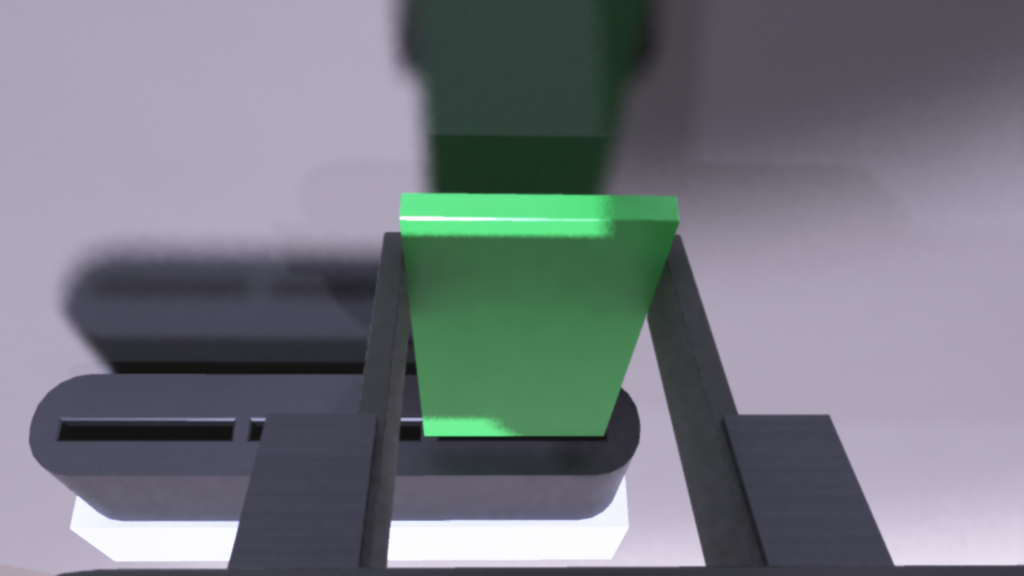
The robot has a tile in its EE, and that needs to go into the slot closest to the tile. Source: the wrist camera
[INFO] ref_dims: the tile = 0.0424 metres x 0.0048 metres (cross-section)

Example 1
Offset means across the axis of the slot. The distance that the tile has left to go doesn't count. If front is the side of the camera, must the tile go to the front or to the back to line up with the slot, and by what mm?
To the back, 5.3 mm.

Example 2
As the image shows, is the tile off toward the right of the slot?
No

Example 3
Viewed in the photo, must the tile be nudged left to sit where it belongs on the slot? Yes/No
No

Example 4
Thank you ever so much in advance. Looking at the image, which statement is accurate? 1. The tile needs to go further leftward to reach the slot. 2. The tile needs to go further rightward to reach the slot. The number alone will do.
2
